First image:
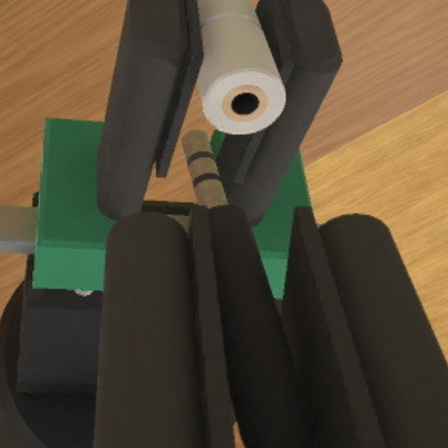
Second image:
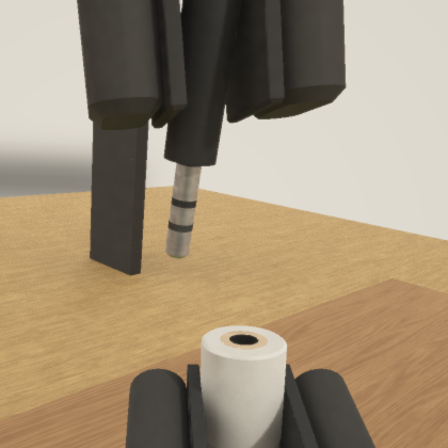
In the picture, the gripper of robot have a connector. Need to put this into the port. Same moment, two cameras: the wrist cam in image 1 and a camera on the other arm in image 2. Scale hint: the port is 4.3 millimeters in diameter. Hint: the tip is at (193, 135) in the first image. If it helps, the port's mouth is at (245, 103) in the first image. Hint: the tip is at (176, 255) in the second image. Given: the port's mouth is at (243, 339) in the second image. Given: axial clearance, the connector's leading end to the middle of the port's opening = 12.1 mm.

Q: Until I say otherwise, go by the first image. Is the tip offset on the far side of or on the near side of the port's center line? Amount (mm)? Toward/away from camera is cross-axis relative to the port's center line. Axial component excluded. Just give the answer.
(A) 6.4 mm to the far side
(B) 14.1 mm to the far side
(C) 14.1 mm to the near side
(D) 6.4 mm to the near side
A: D
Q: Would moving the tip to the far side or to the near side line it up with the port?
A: Far side
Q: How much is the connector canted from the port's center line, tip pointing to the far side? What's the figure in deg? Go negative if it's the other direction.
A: -10.1
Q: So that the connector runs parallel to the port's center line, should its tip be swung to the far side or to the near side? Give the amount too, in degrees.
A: Far side, 10.1°
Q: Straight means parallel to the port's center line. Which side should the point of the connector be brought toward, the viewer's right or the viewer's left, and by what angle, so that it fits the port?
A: The viewer's right, 3.2°
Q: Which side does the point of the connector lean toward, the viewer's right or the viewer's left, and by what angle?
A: The viewer's left, 3.2°
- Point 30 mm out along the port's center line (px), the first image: (291, 259)
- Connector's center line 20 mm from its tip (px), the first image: (230, 267)
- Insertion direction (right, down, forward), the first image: [-0.06, -0.56, 0.83]
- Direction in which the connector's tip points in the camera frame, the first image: [-0.16, -0.67, 0.72]
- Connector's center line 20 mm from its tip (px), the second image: (196, 114)
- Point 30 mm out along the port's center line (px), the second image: (252, 128)
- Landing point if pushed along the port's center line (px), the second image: (175, 332)
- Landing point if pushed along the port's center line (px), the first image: (183, 82)
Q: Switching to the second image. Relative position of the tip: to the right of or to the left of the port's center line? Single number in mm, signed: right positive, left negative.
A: -10.1
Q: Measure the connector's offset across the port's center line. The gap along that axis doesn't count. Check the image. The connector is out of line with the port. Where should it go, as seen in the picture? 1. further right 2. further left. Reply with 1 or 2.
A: 1
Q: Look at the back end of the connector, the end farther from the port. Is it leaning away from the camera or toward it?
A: Toward it
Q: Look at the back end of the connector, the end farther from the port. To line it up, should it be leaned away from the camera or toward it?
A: Away
